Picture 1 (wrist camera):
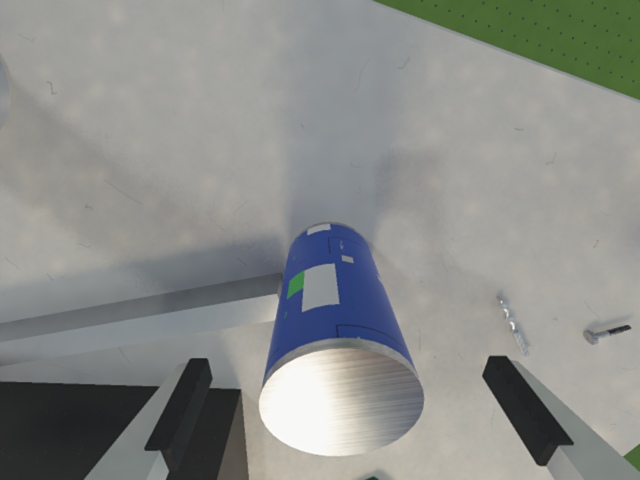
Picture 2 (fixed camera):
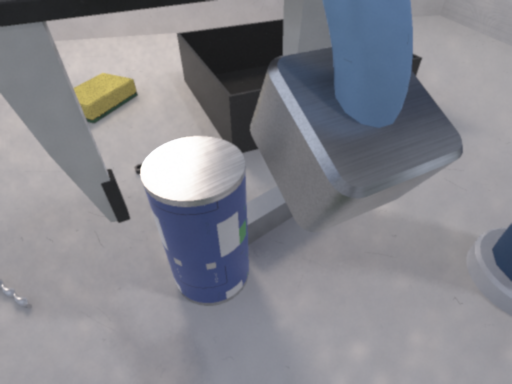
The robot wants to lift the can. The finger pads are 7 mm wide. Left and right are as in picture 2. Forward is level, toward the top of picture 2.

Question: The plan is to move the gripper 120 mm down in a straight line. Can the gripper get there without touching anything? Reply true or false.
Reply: false
